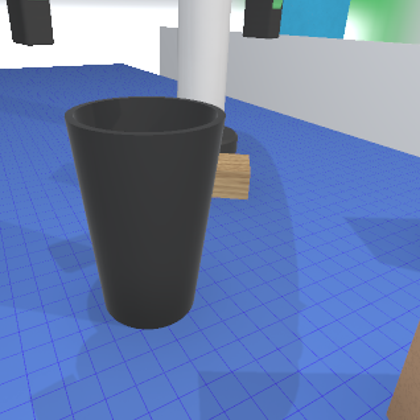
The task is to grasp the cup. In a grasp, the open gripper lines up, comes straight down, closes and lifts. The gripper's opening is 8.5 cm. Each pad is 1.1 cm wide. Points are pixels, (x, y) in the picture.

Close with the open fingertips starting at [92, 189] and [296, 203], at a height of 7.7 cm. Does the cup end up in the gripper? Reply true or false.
false
